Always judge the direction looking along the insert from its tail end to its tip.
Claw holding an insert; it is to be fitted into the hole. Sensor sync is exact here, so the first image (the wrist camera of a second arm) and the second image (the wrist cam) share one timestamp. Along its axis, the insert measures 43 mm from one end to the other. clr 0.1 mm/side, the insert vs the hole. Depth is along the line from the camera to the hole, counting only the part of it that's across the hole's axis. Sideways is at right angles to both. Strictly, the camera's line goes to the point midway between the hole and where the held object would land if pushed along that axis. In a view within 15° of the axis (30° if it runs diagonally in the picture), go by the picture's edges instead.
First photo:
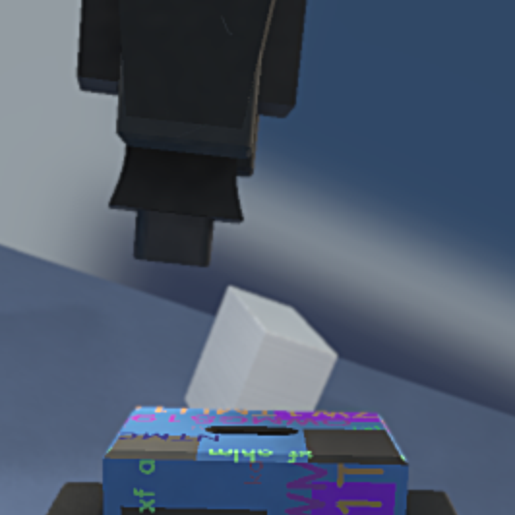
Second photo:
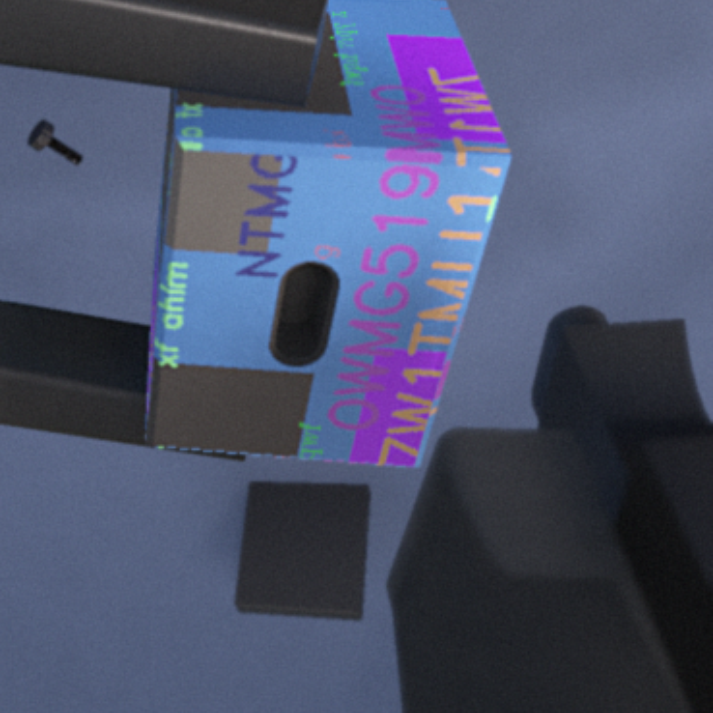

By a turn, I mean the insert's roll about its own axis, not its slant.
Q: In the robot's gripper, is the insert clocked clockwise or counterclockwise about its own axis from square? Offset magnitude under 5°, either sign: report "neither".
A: counterclockwise
